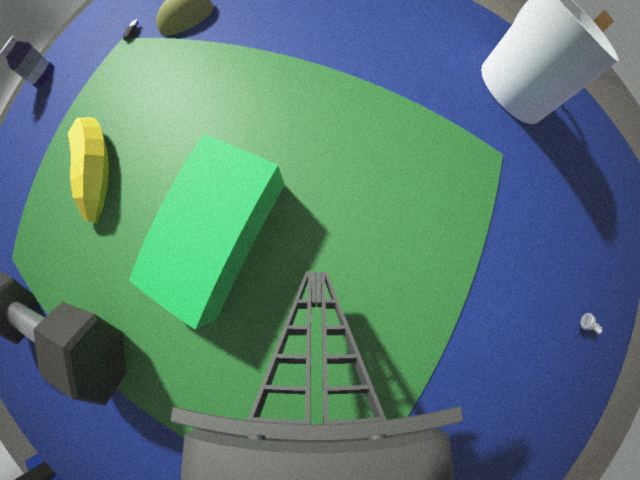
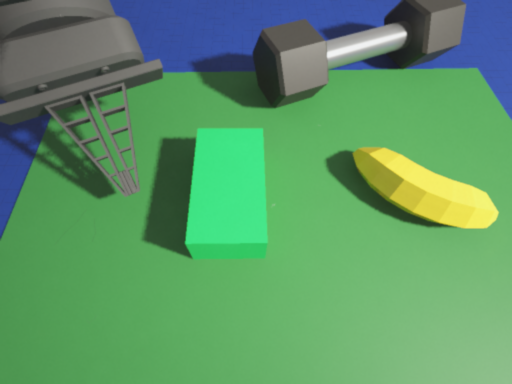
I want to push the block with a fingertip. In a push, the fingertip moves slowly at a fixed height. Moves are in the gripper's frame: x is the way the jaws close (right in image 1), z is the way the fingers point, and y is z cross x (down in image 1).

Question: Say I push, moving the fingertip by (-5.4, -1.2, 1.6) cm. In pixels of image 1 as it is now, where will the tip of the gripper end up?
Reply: (211, 233)

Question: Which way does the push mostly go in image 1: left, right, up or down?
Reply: left

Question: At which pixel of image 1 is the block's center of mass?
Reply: (205, 229)

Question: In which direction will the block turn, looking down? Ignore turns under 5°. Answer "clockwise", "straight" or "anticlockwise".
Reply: straight

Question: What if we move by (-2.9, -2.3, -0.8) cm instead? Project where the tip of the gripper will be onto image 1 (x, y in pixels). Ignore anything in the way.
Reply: (241, 255)

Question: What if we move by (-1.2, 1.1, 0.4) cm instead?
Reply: (293, 280)

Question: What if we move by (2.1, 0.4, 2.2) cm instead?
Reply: (354, 246)

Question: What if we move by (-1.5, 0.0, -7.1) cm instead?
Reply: (275, 434)

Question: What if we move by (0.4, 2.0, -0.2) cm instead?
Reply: (324, 299)

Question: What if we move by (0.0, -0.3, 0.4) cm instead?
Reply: (316, 264)
